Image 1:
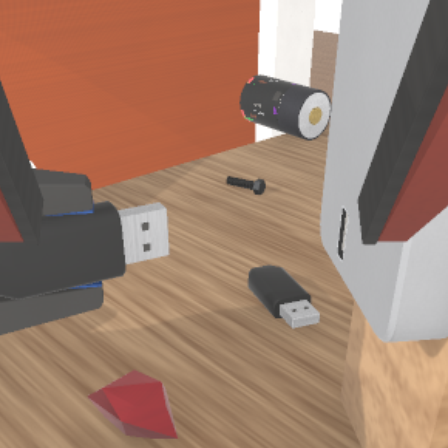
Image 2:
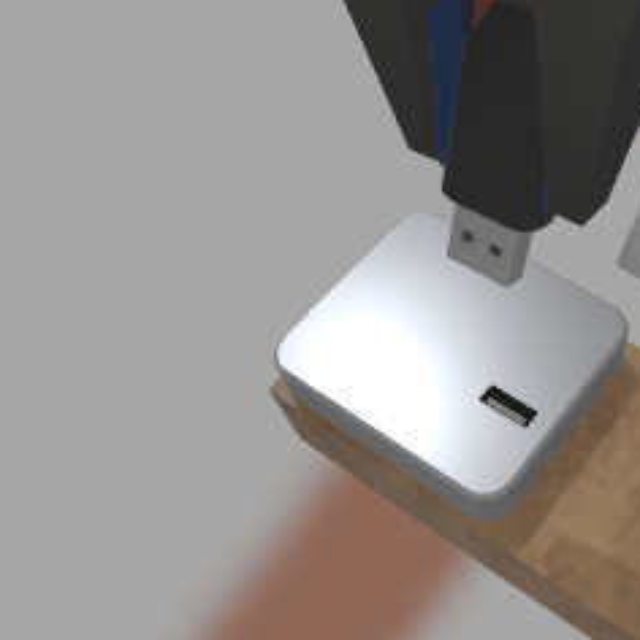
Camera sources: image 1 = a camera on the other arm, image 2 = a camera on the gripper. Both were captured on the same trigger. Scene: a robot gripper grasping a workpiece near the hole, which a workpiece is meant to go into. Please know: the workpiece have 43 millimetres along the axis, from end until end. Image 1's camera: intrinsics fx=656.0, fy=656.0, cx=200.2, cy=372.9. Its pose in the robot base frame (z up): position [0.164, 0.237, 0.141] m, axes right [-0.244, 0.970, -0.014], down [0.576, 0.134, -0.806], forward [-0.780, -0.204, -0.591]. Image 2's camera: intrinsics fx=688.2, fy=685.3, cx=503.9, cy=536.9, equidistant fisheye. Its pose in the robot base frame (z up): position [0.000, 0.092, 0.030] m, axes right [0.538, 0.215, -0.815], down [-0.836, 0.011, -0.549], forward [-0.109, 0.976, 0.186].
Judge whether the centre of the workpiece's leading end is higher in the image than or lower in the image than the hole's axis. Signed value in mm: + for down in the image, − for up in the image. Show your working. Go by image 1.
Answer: Leading end at [164, 228], hole at [342, 234]
Gap along the axis ≈ 44.1 mm
Pushed straight in, it lands at [344, 218]
Its miss has a component of 15.4 px up in the image
Scale that way ≈ 4.14 px/mm
Offset = 15.4 / 4.14 = 3.7 mm
Answer: -3.7

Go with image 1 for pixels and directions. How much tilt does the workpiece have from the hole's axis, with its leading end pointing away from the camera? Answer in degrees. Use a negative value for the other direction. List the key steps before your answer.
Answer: If it were straight, the workpiece would be seen about 88° from end-on
It's seen about 71° from end-on
Its rear end leans 88 - 71 = 17° towards the camera, so its leading end points away from the camera
Answer: 17

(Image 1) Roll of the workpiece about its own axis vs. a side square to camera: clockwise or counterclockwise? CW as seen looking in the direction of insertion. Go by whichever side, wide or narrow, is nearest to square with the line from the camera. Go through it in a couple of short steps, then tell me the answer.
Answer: Across its leading end, its midline runs from [163, 204] to [166, 251]
Square to the camera, that would run from [159, 203] to [170, 253]
So it's rolled about 25° clockwise
Answer: Clockwise

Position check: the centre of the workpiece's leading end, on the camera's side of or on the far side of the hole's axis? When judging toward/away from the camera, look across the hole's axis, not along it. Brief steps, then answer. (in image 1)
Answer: Image 1: leading end at [164, 228], hole at [342, 234]
Image 2: leading end at [483, 267], hole at [508, 406]
Let g be the gap along the axis, d the offset away from image 1's camera, and s the offset downward in image 1
s ≈ -3.7 mm
In image 1 it looks 41.7 mm out along the axis: 0.96 g + 0.29 d = 41.7
In image 2 it looks 22.7 mm out along the axis: 0.47 g - 0.86 d - 0.18 s = 22.7
Solving: g = 43.9 mm, d = -1.6 mm
Answer: Camera's side

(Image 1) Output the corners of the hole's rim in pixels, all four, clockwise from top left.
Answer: [342, 206], [348, 214], [342, 261], [337, 252]

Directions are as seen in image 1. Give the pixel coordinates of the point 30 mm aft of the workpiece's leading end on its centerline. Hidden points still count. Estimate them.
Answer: [41, 254]

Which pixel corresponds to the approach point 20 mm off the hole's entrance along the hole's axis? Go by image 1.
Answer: [263, 238]

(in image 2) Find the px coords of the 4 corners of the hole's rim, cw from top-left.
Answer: [491, 383], [538, 412], [525, 429], [478, 399]

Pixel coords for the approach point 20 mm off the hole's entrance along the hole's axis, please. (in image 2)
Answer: [507, 356]

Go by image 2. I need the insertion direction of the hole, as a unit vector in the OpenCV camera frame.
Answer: [0.02, 0.30, 0.95]

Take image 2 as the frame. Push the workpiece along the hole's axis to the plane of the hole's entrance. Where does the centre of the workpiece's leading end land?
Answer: [492, 397]
